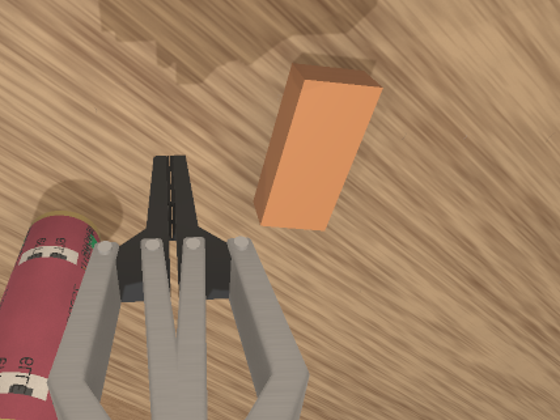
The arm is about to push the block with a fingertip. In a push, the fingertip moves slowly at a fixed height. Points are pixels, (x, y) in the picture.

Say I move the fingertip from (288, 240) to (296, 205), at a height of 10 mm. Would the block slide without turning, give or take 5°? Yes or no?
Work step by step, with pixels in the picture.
In the picture, it goes mostly up.
The center of mass is at (309, 152).
The push's line passes through the center of mass.
Pushing up, through the center of mass, slides it with almost no turn.
Answer: Yes
